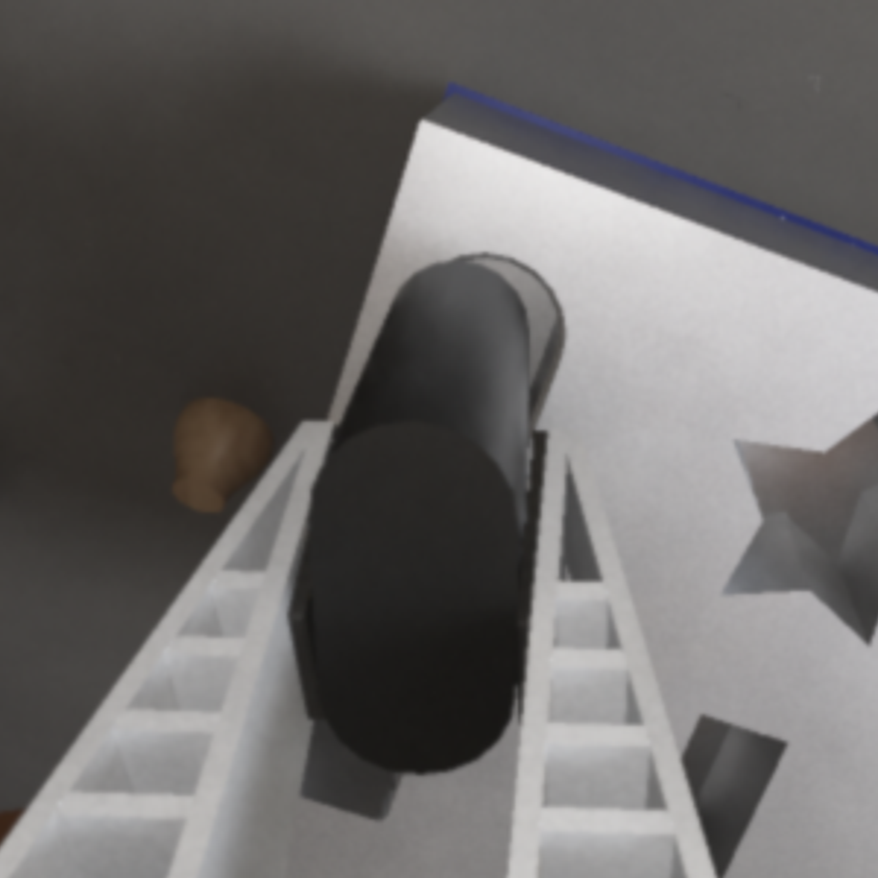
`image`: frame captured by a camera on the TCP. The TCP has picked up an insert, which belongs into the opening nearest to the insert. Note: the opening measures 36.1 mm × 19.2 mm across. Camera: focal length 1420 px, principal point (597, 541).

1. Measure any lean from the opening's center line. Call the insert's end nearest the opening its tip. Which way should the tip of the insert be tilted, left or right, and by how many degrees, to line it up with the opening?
Right, 2 degrees

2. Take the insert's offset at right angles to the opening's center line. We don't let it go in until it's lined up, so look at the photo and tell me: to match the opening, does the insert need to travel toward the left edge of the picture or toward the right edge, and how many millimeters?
Toward the right edge, 0.7 mm

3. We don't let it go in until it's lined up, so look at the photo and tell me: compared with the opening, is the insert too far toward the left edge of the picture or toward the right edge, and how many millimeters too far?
Toward the left edge, 0.7 mm

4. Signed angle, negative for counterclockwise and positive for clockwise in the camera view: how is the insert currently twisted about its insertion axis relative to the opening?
-19°

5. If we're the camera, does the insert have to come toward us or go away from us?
away from us

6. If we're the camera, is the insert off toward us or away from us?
toward us

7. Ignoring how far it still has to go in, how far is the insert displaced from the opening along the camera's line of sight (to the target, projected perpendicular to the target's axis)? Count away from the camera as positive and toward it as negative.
-1.1 mm
